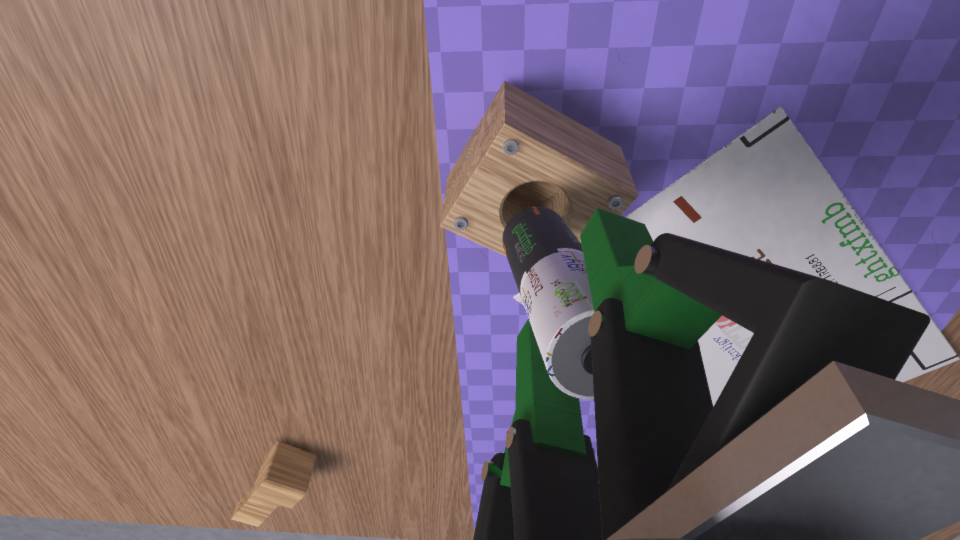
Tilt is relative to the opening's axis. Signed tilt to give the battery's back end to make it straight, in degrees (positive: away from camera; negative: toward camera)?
+16°
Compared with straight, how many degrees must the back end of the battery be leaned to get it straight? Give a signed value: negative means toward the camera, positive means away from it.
+16°
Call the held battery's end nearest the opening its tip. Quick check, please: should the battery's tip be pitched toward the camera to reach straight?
Yes
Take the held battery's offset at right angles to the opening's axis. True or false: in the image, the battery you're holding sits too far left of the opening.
True
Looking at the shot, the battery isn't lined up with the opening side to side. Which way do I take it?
Right
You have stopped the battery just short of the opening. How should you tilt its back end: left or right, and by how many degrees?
Left, 9°
